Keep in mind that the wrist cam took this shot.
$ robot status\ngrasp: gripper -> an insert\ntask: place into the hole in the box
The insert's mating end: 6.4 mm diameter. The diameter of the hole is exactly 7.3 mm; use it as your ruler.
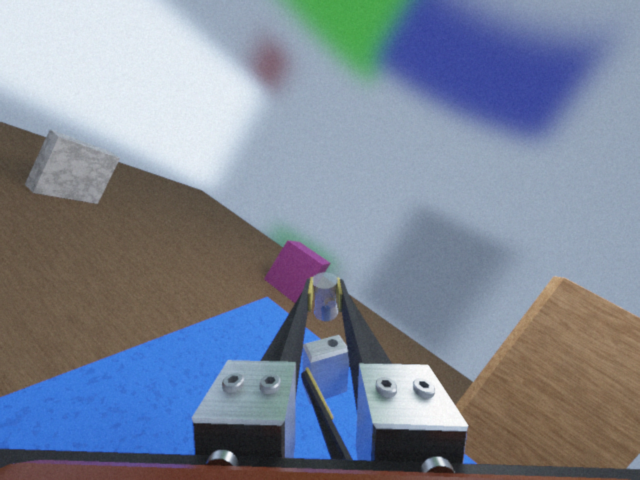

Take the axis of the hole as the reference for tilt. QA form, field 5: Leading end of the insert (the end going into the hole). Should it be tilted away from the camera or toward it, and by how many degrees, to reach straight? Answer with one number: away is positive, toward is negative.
-11.6°

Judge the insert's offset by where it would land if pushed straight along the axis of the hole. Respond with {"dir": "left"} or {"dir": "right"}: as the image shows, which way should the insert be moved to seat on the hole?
{"dir": "right"}

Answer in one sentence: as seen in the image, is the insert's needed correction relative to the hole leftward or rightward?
Its needed correction is rightward.

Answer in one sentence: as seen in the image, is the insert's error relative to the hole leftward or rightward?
Its error is leftward.

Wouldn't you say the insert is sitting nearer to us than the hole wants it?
No

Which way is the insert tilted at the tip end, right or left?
Right

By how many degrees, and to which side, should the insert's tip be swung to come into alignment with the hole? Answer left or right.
3.0 degrees, left

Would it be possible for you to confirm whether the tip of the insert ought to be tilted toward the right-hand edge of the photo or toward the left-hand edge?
It ought to be tilted toward the left-hand edge.
